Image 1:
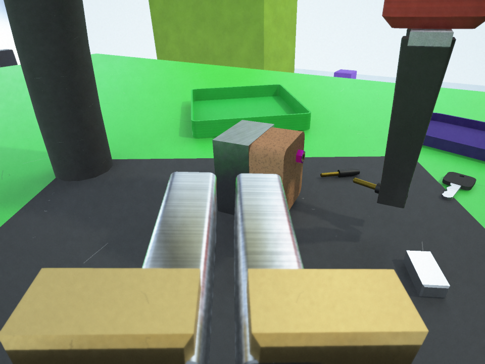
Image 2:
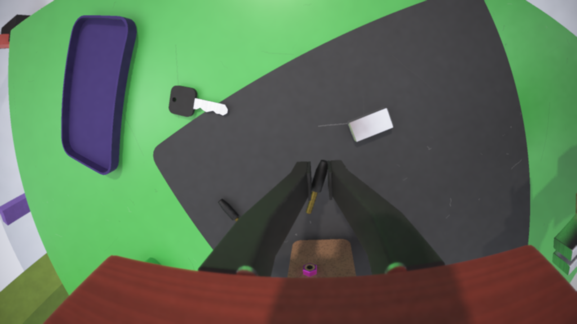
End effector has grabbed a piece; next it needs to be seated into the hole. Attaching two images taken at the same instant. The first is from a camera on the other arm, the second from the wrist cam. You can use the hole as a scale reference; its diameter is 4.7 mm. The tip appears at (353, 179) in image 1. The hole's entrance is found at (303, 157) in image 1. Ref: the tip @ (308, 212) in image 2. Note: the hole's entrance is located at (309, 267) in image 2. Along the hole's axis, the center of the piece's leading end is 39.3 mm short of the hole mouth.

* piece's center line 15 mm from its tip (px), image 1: (373, 186)
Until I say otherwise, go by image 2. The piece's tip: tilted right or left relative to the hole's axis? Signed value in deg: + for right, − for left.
-18.0
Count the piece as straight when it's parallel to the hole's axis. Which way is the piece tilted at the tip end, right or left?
Left
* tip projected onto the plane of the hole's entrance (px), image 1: (302, 170)
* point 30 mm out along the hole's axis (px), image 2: (308, 233)
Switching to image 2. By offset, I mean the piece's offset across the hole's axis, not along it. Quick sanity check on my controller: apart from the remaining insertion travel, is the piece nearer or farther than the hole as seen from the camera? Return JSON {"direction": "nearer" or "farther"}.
{"direction": "farther"}
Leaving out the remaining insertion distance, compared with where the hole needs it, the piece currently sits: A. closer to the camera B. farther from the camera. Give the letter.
B
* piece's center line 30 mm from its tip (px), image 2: (320, 173)
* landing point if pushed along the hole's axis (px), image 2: (310, 257)
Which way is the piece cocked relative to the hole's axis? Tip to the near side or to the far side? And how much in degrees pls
far side, 1.4 deg
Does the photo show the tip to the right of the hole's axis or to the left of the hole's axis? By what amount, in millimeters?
right, 0.6 mm
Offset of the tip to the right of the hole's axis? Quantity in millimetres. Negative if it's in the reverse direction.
0.6
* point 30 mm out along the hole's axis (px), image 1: (342, 163)
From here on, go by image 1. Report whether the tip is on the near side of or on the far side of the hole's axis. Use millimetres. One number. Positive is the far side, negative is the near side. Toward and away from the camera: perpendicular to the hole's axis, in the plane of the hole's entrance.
5.3
